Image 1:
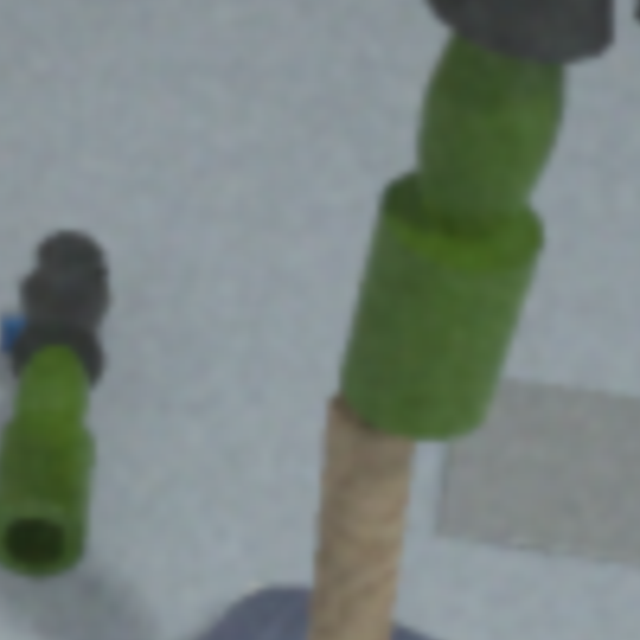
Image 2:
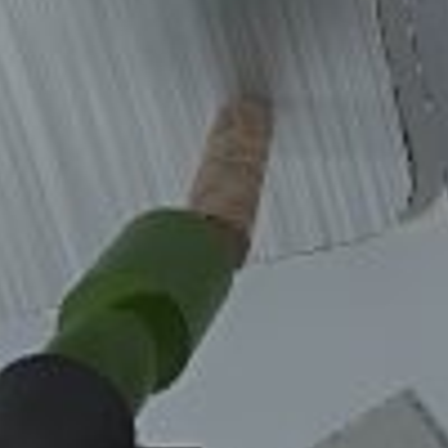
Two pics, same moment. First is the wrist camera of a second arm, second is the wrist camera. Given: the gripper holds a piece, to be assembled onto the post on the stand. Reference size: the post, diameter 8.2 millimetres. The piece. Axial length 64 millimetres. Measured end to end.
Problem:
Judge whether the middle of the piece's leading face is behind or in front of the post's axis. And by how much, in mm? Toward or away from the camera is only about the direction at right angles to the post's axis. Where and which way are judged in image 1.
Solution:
in front, 2 mm
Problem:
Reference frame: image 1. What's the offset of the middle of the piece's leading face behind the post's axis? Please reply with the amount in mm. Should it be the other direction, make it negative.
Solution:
-2
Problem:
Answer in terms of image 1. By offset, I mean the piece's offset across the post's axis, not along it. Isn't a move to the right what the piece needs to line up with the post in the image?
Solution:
No
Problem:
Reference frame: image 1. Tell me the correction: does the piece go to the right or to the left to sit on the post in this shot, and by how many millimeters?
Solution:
To the left, 3 millimeters
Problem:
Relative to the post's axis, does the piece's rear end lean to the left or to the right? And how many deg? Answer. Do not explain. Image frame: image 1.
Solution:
right, 7°
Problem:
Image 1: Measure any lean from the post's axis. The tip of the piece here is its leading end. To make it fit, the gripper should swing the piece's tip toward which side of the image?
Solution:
Right
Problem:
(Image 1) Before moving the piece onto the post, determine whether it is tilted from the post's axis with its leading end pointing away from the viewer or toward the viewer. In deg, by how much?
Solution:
away, 5°
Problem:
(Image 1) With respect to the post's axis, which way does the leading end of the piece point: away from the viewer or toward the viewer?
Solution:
away
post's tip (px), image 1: [373, 405]
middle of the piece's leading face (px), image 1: [415, 388]
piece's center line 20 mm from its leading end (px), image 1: [466, 206]
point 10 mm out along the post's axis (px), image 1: [382, 312]
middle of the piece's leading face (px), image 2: [173, 265]
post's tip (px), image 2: [211, 246]
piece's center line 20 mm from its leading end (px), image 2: [119, 341]
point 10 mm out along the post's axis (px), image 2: [202, 281]
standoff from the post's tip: 4 mm
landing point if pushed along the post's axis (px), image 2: [177, 253]
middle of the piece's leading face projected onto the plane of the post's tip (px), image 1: [411, 420]
